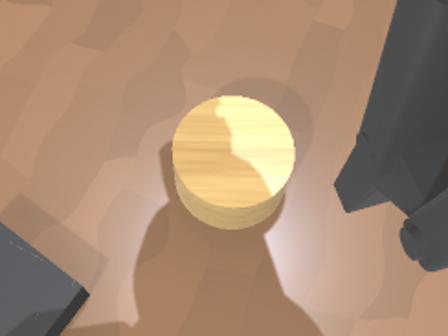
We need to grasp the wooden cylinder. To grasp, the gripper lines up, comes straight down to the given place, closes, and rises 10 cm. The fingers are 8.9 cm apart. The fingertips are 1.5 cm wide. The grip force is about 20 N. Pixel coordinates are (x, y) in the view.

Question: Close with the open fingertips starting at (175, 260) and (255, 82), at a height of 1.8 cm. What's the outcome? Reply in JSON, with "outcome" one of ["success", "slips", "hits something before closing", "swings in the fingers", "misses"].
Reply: {"outcome": "success"}
